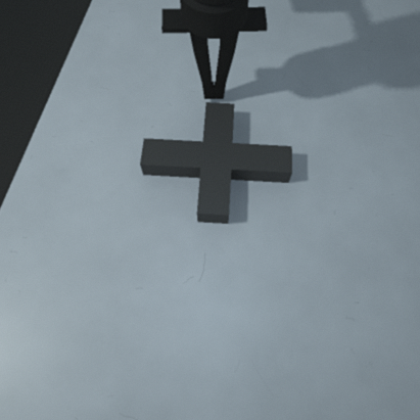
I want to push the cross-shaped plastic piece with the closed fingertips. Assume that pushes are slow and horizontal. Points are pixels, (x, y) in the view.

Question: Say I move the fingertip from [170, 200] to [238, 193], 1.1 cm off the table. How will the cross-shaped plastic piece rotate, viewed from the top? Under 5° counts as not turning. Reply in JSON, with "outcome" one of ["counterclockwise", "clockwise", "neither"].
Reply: {"outcome": "counterclockwise"}
